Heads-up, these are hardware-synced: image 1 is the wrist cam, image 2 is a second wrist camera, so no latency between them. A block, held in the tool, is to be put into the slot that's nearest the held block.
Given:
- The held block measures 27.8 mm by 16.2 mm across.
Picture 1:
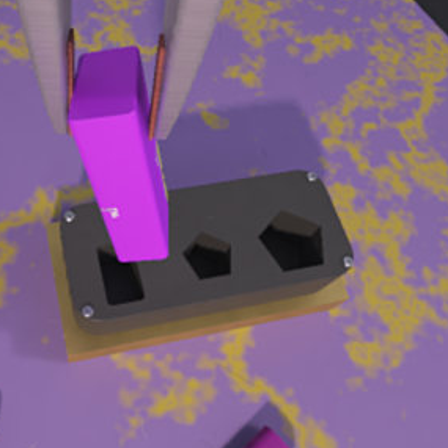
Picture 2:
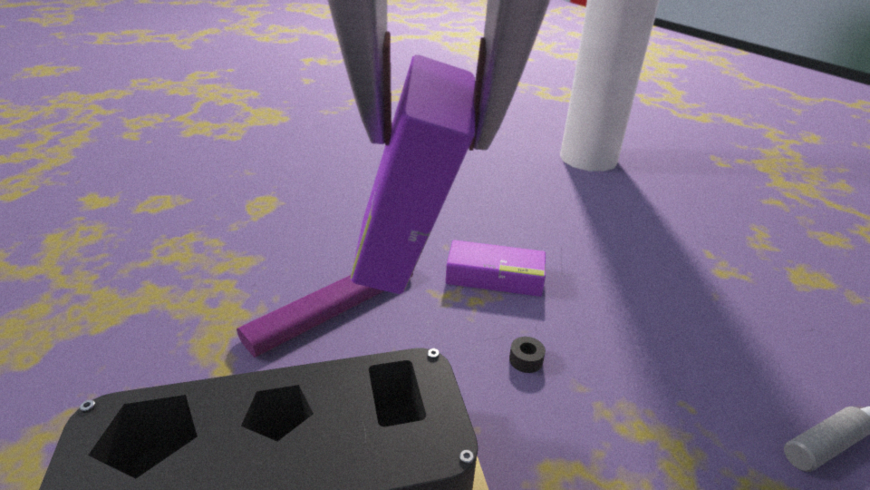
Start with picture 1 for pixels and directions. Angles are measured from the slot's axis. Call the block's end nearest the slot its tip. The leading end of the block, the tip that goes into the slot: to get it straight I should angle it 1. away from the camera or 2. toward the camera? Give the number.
1

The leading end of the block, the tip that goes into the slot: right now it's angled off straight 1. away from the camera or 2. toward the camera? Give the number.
2

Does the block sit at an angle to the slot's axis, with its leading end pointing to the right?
yes

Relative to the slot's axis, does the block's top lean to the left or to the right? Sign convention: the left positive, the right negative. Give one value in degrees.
18

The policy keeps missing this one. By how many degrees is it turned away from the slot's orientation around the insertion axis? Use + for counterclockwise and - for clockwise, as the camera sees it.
-14°

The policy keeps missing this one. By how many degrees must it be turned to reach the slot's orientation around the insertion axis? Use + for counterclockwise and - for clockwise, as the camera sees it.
14°

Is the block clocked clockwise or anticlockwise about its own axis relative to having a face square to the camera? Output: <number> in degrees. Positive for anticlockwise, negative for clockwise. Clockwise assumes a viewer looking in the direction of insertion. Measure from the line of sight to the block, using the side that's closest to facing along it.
-13

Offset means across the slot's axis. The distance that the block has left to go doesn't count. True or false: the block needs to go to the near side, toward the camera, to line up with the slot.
False

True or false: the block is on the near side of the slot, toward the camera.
True
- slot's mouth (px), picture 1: (120, 272)
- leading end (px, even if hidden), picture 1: (143, 226)
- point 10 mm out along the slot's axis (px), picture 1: (121, 264)
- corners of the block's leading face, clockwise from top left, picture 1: (123, 198), (166, 194), (166, 258), (119, 261)
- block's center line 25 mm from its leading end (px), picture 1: (130, 175)
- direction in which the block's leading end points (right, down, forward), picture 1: [0.21, 0.60, 0.77]
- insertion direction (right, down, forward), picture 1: [-0.06, 0.41, 0.91]
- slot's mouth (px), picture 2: (396, 391)
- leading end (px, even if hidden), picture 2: (382, 254)
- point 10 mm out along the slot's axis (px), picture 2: (396, 372)
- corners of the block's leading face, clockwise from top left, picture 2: (364, 217), (410, 229), (402, 294), (350, 282)
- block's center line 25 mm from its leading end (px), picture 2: (403, 196)
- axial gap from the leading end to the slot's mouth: 58 mm
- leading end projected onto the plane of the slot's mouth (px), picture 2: (385, 382)
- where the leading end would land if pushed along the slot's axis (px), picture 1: (129, 281)

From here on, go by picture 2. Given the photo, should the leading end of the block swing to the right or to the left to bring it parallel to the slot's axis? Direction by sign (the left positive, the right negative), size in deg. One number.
-15

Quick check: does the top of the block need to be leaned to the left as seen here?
Yes.
